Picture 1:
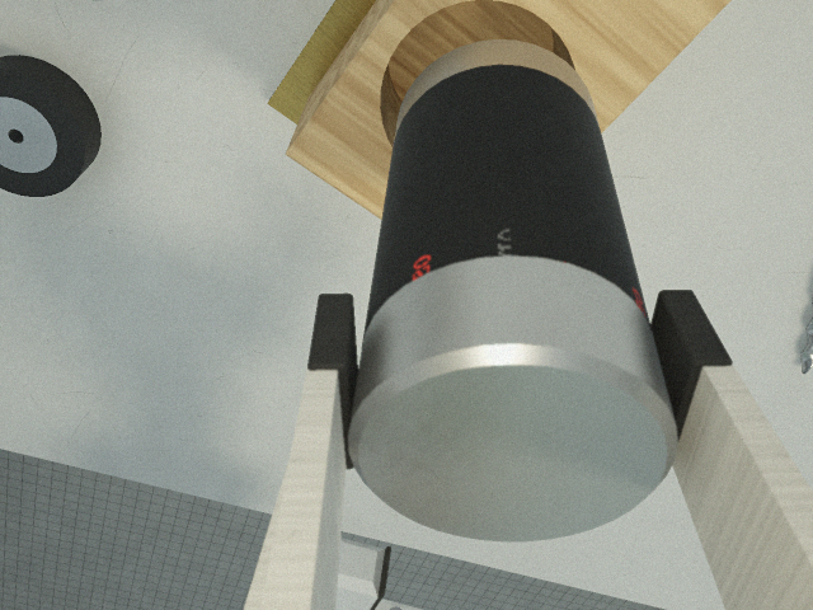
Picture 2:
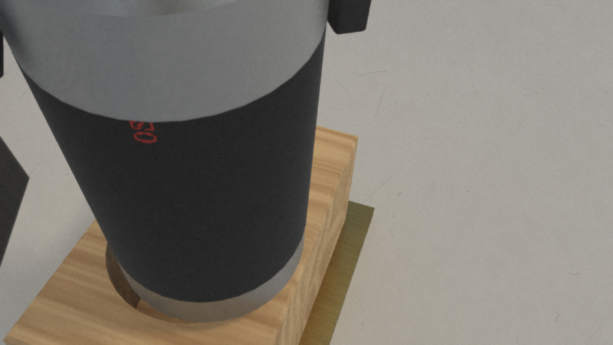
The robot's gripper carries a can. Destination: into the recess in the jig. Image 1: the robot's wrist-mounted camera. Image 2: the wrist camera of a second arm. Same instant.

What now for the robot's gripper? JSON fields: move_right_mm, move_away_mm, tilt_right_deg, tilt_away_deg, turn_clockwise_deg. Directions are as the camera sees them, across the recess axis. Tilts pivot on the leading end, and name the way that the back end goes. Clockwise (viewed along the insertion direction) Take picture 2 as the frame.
{"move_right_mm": -4.9, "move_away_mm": 4.7, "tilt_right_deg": 2, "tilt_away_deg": 9, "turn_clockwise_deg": 0}
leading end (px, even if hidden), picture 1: [494, 132]
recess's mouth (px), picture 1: [478, 104]
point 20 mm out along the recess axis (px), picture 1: [482, 130]
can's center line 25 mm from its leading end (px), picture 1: [496, 182]
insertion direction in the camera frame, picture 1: [0.02, -0.57, 0.82]
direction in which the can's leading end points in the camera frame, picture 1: [0.07, -0.68, 0.73]
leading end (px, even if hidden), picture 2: [213, 236]
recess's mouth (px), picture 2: [197, 242]
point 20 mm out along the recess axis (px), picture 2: [191, 201]
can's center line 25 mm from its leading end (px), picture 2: [205, 192]
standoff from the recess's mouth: 8.3 mm
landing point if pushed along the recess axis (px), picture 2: [215, 252]
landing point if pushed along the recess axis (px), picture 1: [492, 122]
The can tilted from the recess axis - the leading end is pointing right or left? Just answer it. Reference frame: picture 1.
right
